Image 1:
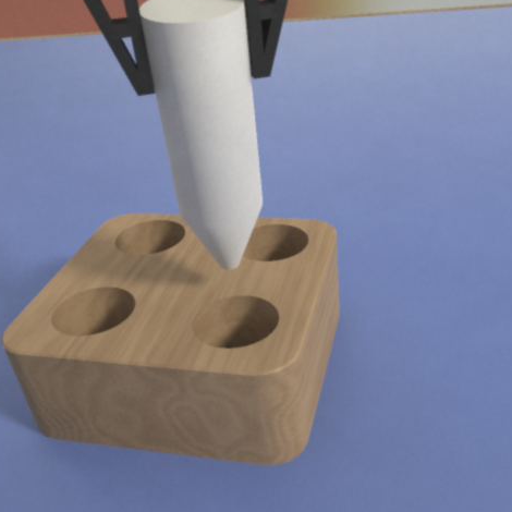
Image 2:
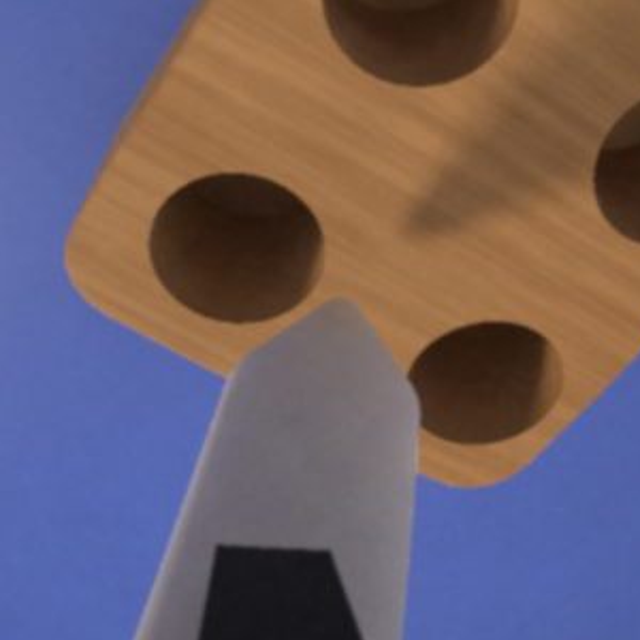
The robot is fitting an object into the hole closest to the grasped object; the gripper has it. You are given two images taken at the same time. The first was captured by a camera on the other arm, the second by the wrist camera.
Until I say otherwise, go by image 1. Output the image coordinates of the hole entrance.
(235, 320)

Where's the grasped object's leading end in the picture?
(229, 263)

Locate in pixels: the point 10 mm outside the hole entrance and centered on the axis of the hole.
(231, 292)

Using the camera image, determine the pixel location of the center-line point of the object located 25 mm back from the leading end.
(219, 194)

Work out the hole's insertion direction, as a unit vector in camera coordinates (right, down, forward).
[0.08, 0.81, 0.58]

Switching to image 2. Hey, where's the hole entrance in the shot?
(236, 251)

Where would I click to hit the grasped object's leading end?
(340, 315)

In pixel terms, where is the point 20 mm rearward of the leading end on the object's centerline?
(322, 406)

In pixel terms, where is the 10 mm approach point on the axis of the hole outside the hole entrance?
(230, 289)

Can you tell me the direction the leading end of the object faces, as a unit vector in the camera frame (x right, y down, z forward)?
[0.19, -0.39, 0.90]

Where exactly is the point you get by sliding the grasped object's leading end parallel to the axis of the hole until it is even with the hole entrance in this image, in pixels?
(340, 275)

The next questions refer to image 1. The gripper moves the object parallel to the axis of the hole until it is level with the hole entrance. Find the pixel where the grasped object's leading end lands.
(233, 291)

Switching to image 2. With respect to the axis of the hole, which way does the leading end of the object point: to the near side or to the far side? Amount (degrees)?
1 degree to the far side

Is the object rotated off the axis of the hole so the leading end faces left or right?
right

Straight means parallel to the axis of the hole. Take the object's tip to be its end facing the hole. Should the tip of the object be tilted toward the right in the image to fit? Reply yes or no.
no

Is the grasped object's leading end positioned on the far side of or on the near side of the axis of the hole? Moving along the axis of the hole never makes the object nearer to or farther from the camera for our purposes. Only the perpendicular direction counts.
far side

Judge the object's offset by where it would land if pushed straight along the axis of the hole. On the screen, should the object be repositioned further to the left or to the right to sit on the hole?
It should be repositioned further to the left.

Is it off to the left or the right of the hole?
right

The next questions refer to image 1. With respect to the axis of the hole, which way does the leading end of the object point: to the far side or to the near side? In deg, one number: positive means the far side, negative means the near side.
7

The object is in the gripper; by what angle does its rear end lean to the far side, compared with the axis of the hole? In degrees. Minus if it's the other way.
-7
